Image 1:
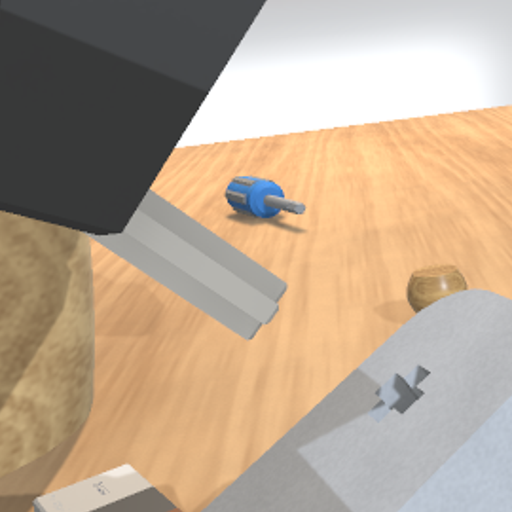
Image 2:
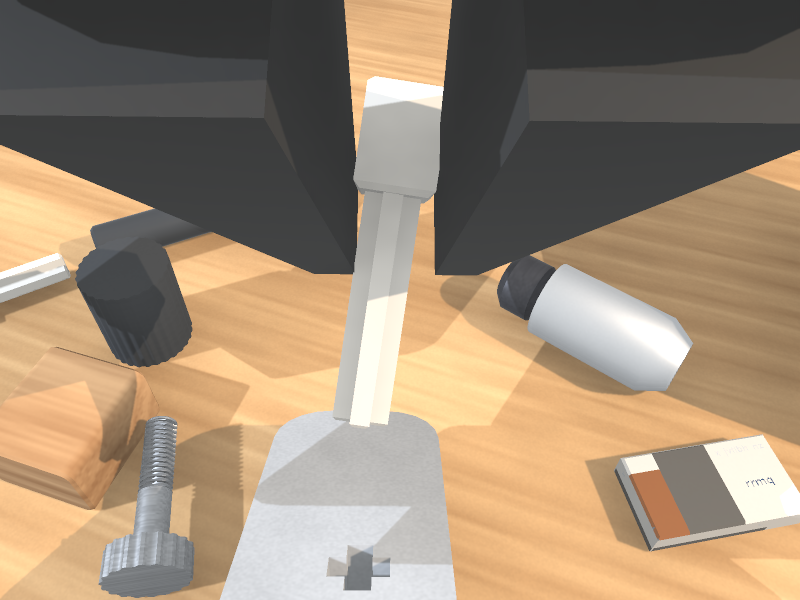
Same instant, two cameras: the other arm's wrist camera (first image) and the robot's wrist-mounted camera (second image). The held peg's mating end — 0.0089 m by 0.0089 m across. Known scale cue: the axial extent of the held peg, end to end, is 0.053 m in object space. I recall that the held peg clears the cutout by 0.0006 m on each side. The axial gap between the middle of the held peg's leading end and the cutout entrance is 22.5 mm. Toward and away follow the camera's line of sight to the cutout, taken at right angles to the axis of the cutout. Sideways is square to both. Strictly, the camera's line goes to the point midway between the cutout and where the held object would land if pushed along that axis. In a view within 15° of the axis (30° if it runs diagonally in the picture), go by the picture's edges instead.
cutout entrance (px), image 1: [398, 392]
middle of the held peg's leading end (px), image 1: [268, 312]
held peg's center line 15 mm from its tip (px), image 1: [175, 249]
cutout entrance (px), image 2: [358, 566]
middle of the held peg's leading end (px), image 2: [359, 421]
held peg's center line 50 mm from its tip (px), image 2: [405, 110]
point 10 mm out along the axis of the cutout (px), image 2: [358, 515]
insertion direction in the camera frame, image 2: [-0.01, 0.95, 0.32]
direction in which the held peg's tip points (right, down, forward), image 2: [-0.15, 0.99, 0.05]
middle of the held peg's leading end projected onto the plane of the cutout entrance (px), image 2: [361, 536]
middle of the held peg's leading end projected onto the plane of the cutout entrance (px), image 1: [361, 428]

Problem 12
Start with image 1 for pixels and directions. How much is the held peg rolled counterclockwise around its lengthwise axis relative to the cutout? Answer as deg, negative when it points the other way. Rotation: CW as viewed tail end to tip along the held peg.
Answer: 0

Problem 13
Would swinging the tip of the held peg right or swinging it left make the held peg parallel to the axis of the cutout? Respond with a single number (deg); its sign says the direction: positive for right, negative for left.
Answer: -17

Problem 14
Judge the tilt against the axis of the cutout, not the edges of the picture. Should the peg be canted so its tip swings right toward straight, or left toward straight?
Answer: Left

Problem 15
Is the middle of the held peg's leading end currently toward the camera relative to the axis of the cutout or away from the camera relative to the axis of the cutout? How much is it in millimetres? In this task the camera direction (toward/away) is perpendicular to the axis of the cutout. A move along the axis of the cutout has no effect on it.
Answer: toward, 1 mm

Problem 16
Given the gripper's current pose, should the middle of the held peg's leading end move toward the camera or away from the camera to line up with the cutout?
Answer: away

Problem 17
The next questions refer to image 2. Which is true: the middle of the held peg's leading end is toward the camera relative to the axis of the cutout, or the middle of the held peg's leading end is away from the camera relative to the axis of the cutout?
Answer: away

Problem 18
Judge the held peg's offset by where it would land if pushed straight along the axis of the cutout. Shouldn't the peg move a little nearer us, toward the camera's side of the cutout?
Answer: Yes

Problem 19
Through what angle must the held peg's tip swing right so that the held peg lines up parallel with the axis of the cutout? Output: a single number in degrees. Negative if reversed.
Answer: +9

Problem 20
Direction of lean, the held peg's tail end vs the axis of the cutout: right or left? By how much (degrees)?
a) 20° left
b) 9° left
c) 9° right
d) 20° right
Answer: c

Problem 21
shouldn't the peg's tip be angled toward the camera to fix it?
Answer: no
